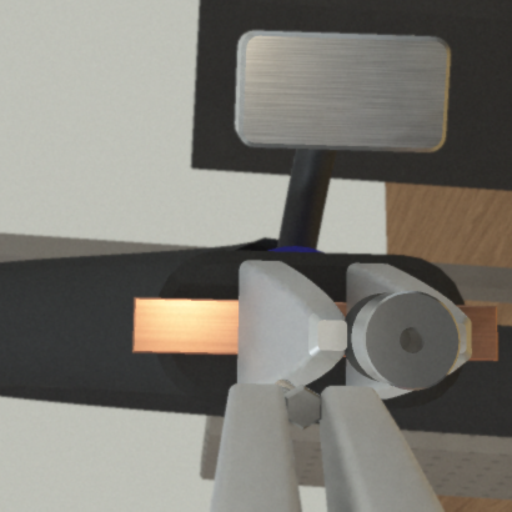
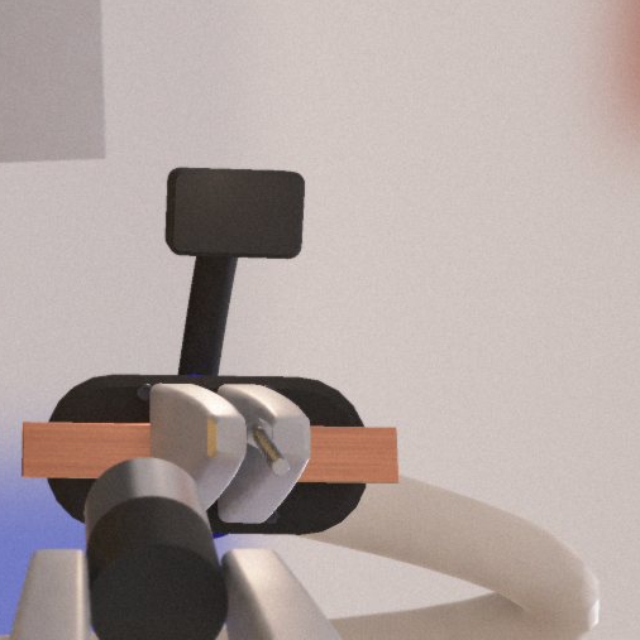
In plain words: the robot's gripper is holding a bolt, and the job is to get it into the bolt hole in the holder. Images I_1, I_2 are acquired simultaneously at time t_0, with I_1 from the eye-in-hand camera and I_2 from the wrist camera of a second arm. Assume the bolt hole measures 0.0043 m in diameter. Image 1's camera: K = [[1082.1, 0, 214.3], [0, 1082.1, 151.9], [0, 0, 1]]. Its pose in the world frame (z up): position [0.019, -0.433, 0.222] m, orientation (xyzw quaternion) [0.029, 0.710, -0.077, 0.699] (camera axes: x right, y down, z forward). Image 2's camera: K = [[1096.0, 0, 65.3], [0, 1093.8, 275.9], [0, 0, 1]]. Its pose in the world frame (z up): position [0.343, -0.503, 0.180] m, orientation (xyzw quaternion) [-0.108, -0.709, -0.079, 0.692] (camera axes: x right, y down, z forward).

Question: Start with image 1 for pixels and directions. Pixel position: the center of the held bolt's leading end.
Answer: [282, 389]
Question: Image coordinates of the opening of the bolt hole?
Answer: [412, 340]
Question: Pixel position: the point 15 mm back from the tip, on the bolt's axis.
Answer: [300, 404]
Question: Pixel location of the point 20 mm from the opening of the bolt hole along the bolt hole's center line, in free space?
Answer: [441, 343]
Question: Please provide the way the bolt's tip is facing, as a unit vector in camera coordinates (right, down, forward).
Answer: [-0.08, 0.09, 0.99]
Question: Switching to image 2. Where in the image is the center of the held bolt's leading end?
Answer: [280, 467]
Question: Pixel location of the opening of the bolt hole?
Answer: [144, 511]
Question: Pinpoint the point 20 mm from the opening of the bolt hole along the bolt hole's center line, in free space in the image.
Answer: [135, 451]
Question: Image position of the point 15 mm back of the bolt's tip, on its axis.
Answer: [260, 436]
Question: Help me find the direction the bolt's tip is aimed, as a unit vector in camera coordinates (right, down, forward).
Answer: [0.04, 0.20, -0.98]
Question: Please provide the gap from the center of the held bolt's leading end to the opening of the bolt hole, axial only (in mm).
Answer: 28.5 mm
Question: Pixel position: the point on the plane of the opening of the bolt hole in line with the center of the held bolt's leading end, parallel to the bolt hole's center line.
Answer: [318, 554]
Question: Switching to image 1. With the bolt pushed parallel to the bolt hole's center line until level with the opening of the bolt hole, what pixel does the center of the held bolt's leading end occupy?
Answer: [265, 377]
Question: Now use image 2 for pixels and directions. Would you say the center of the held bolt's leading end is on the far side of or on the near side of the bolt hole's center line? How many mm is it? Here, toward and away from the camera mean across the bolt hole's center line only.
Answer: far side, 13.8 mm
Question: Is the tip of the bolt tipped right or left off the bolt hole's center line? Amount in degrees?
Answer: right, 3 degrees
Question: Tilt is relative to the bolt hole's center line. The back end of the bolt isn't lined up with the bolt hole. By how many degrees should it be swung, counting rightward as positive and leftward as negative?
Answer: +3°
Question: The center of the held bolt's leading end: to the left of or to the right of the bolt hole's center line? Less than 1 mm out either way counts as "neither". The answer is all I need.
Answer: right
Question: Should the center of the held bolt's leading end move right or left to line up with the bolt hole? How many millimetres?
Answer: left, 21.6 mm
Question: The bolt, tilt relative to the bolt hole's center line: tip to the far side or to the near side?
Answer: near side
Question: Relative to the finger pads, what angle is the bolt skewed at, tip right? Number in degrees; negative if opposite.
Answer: +5
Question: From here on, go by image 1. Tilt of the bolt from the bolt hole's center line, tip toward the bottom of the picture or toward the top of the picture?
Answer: up
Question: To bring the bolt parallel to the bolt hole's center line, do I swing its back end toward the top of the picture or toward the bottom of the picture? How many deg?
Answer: up, 4 degrees
